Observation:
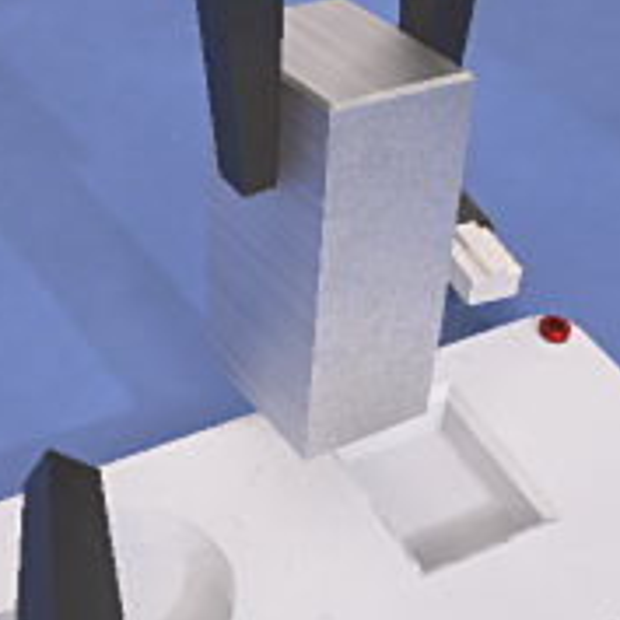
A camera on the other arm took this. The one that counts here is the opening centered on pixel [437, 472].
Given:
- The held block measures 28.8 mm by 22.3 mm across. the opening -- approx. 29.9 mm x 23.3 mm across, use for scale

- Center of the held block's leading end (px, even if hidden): x=313, y=385
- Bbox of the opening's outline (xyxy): [330, 391, 547, 564]
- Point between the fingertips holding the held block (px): x=337, y=156
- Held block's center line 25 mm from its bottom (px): x=324, y=250
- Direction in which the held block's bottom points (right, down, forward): [0.06, 0.73, 0.69]
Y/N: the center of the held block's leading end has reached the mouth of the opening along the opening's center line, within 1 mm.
No
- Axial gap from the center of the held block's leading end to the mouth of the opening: 13 mm
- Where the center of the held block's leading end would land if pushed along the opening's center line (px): x=309, y=443
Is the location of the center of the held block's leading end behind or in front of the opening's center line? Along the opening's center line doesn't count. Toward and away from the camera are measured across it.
Behind
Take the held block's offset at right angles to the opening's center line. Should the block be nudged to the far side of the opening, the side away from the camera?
No
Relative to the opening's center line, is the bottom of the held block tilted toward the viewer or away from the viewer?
Toward
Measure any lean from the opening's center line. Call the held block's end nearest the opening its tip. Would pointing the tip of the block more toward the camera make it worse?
Yes
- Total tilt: 4 deg
